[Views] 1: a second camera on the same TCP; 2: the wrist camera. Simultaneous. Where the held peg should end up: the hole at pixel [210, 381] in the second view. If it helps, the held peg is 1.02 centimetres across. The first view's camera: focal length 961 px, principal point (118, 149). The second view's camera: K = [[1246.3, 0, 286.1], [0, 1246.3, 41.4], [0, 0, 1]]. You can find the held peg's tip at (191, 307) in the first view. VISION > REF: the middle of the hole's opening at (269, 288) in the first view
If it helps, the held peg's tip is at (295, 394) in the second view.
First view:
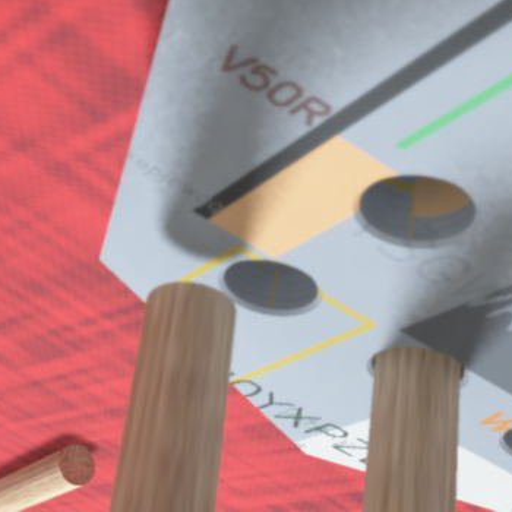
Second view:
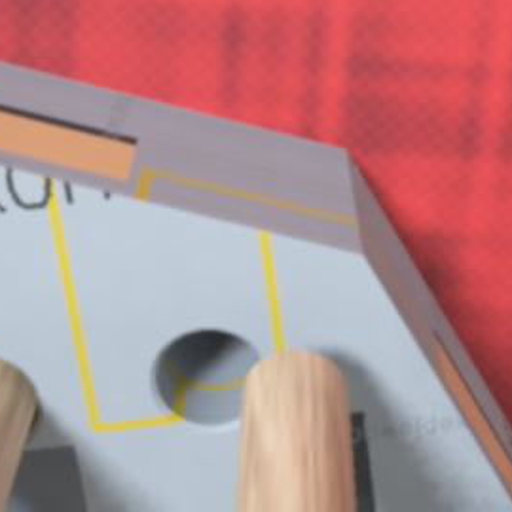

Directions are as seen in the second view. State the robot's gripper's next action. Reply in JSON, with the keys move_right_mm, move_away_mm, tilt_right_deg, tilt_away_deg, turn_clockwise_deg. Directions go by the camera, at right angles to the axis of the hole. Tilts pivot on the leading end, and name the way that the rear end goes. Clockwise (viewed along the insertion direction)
{"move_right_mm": -8.4, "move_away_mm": 2.8, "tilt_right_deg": 1, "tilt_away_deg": -5, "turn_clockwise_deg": 0}
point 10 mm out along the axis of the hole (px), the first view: (256, 365)
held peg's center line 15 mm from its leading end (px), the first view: (173, 432)
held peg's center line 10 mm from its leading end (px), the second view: (295, 465)
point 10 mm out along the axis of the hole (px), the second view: (205, 440)
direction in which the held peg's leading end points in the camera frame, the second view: [0.01, -0.37, 0.93]
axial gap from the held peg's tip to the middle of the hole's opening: 6.4 mm
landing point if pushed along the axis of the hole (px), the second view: (293, 358)
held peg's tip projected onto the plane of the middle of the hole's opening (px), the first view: (202, 259)
